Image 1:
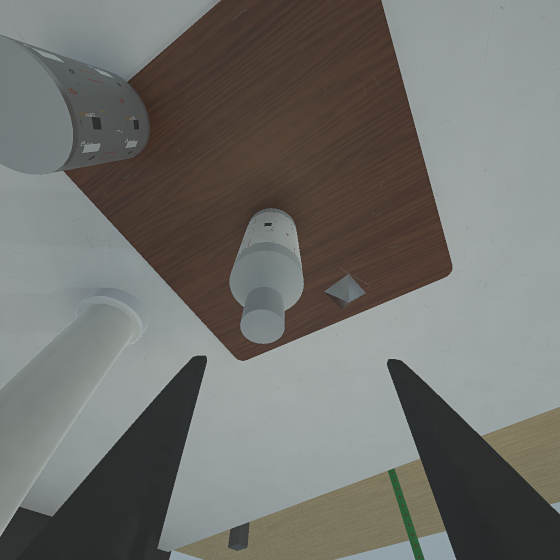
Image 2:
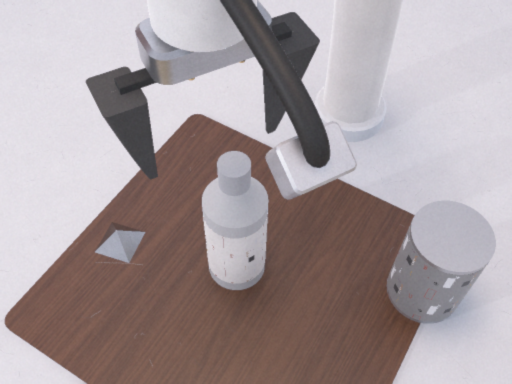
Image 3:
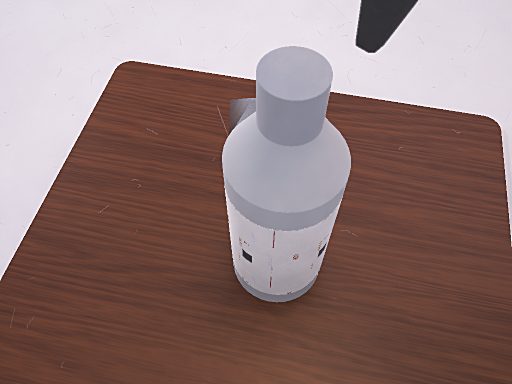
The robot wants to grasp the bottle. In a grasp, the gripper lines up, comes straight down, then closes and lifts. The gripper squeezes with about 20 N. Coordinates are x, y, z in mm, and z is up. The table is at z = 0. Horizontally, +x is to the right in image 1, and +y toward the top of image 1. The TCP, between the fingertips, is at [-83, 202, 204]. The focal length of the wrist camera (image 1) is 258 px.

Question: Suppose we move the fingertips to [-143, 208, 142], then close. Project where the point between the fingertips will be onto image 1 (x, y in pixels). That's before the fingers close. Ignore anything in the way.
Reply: [208, 286]

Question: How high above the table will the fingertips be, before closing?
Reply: 142 mm

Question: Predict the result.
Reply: A finger hits the bottle on the way in.
